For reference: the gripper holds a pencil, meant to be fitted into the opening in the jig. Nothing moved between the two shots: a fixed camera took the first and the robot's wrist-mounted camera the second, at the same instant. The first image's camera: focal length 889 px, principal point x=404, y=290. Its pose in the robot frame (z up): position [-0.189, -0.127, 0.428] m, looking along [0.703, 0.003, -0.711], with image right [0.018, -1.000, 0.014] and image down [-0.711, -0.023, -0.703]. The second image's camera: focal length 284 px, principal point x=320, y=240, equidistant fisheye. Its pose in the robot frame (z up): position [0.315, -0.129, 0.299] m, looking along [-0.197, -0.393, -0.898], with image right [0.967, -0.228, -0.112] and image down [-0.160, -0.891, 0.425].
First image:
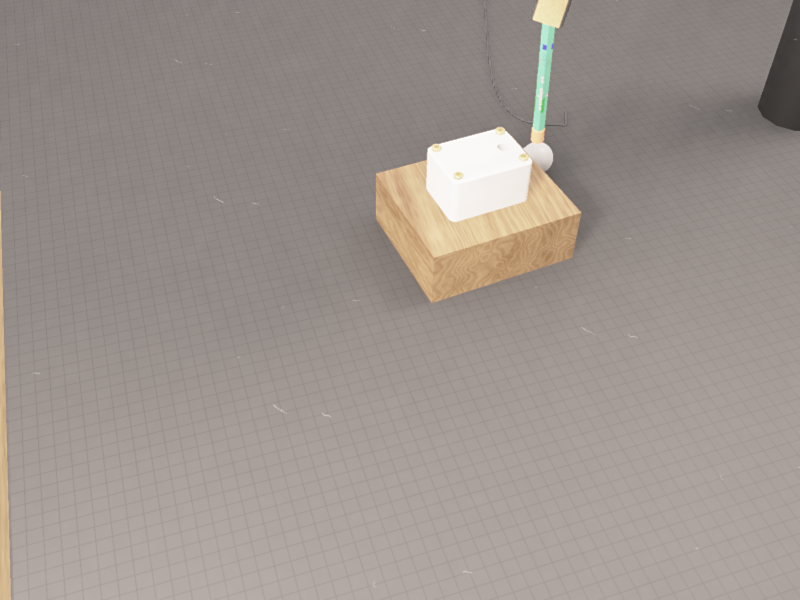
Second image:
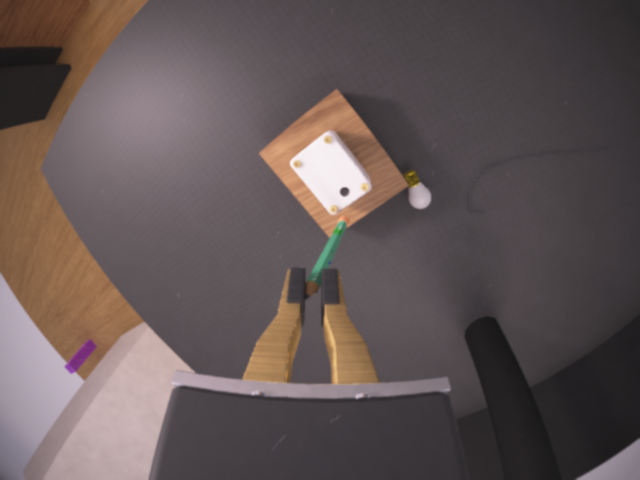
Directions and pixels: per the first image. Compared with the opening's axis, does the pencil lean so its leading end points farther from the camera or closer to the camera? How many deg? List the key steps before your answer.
Leading end at x=537, y=140
50 mm back along its center line: x=543, y=79
If it were straight, that would be at x=547, y=73
The difference has a component of 5.5 px closer to the camera
At about 0.87 px/mm, that's 5.5 / 0.87 = 6.3 mm
Its rear end leans asin(6.3 / 50) = 7° that way, so its leading end points farther from the camera
Answer: farther, 7°
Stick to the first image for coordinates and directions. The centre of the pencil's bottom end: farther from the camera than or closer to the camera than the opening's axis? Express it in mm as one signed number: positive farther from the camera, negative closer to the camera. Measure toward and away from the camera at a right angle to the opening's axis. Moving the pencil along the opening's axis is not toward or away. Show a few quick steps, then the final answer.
The first image: leading end at x=537, y=140, opening at x=503, y=147
The second image: leading end at x=344, y=220, opening at x=344, y=191
Let g be the gap along the axis, d the offset away from the first image's camera, and s the offset to the right in the first image
s ≈ 21.5 mm
In the first image it looks 6.3 mm out along the axis: 0.81 g + 0.59 d - 0.01 s = 6.3
In the second image it looks 2.6 mm across the axis (right is positive): 0.99 d + 0.16 s = 2.6
Solving: g = 8.7 mm, d = -0.8 mm
Answer: -0.8
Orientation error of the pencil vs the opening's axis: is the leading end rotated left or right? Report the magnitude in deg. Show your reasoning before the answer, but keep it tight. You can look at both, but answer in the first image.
Leading end at x=537, y=140
50 mm back along its center line: x=543, y=79
If it were straight, that would be at x=547, y=73
The difference has a component of 3.2 px left
At about 1.64 px/mm, that's 3.2 / 1.64 = 2.0 mm
Its rear end leans asin(2.0 / 50) = 2° that way, so its leading end points right
Answer: right, 2°
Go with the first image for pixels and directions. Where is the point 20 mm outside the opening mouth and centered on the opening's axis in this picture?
x=506, y=121
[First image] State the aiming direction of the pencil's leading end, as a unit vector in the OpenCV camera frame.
[0.04, 0.61, 0.79]
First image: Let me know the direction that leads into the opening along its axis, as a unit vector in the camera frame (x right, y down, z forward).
[-0.01, 0.70, 0.71]
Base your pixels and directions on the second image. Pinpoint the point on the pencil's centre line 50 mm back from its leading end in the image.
x=332, y=245
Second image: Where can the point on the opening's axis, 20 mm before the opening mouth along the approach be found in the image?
x=343, y=199
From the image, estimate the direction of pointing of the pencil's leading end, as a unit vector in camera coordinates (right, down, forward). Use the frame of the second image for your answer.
[0.24, -0.39, 0.89]
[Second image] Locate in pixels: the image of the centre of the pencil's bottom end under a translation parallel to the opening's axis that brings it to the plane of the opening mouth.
x=344, y=216
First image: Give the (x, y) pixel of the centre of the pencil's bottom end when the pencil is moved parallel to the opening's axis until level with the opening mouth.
x=535, y=151
